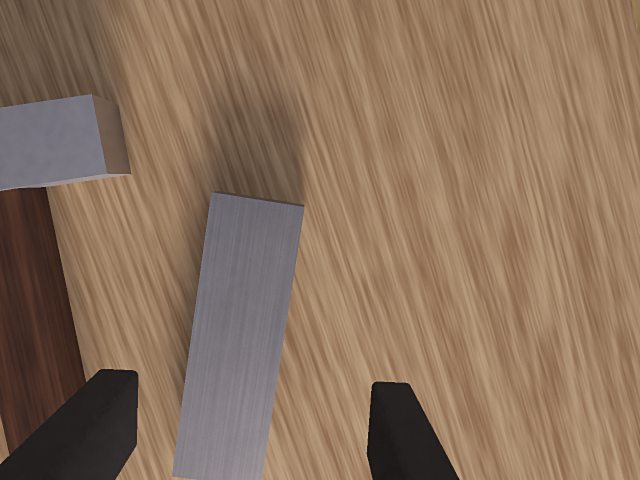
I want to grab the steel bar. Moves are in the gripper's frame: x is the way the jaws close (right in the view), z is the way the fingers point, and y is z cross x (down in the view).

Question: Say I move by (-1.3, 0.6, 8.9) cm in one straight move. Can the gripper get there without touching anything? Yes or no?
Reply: Yes
